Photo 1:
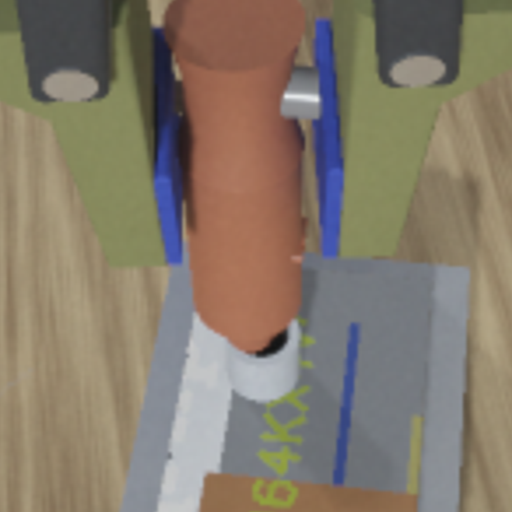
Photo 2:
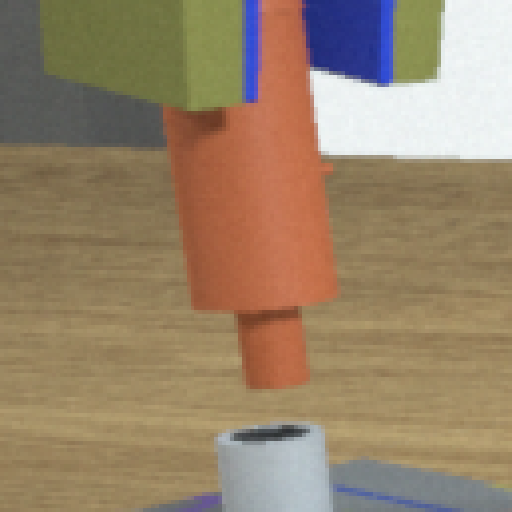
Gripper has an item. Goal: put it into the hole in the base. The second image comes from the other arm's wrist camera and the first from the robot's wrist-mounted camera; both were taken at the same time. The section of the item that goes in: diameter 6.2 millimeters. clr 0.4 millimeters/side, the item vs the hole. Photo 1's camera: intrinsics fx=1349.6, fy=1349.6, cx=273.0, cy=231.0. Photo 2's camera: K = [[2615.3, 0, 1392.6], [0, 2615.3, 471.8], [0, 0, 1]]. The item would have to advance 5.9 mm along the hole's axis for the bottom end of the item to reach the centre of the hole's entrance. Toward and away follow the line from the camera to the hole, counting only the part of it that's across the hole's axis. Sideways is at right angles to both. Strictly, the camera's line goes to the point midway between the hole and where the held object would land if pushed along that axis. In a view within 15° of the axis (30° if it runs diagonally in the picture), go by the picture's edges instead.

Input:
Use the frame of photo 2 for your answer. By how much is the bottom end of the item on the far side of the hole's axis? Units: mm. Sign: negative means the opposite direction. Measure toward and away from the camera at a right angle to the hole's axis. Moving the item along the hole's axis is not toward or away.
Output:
-3.9
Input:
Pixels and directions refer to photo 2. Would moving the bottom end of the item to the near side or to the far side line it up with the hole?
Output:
Far side
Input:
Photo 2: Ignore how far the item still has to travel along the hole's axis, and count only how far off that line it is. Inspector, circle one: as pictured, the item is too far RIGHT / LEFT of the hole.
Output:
Right
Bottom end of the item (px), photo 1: (249, 334)
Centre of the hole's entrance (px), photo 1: (261, 333)
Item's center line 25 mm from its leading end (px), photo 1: (243, 215)
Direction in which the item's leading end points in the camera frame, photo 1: [0.01, 0.63, 0.78]
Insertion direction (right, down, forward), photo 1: [0.01, 0.60, 0.80]
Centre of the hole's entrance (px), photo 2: (270, 433)
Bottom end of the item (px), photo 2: (278, 384)
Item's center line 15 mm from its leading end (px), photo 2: (257, 239)
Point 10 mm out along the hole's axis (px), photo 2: (258, 339)
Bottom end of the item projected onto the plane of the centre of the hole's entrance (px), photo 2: (284, 439)
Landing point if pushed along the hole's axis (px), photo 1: (250, 357)
